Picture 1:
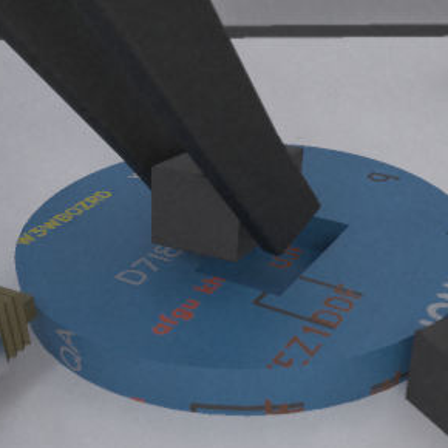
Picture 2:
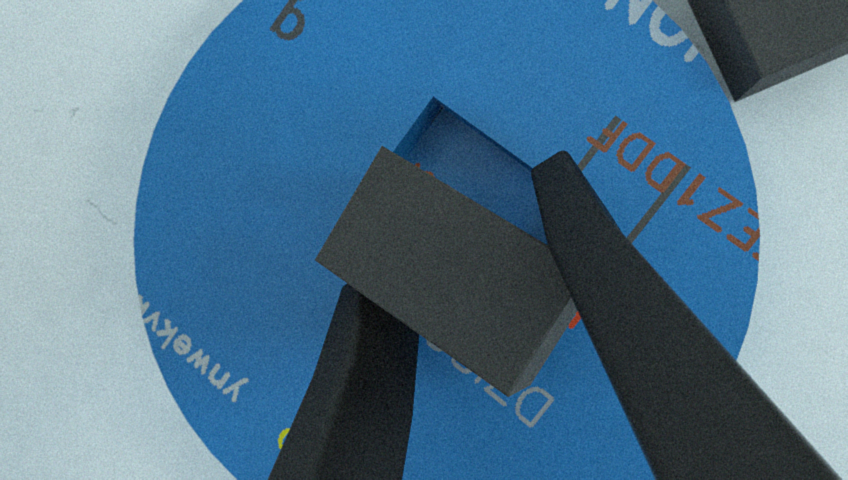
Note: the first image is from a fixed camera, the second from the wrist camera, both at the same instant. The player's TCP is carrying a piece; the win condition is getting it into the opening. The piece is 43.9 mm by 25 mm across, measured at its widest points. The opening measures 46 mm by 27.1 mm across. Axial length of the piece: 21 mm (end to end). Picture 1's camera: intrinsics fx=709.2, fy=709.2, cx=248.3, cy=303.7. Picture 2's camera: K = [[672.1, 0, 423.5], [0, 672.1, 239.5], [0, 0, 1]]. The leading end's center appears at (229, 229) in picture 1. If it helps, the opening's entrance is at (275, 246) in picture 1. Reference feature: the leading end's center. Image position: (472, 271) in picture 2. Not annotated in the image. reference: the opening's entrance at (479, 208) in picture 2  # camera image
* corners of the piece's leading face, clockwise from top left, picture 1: (151, 244), (224, 201), (297, 216), (236, 263)
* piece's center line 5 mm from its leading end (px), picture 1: (230, 212)
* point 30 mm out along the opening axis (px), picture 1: (277, 148)
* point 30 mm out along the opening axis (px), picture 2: (457, 196)
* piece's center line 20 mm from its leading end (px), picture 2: (443, 264)
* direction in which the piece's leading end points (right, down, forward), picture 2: [0.33, 0.10, 0.94]
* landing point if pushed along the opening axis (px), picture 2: (476, 270)
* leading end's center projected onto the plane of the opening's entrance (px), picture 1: (230, 248)
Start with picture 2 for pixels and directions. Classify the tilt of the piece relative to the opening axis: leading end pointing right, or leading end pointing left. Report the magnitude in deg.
right, 8°
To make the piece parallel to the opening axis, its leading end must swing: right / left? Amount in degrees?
left, 8°
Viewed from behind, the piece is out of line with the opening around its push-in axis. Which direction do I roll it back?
Clockwise
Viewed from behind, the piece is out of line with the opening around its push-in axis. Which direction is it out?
Counterclockwise
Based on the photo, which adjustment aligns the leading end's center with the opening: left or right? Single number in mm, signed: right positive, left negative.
0.6
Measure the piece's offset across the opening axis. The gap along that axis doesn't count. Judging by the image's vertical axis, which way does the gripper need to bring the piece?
Up
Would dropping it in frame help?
No
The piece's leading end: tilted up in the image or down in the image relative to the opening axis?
down
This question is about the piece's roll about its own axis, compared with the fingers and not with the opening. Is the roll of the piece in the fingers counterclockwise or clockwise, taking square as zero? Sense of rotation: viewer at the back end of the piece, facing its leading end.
counterclockwise
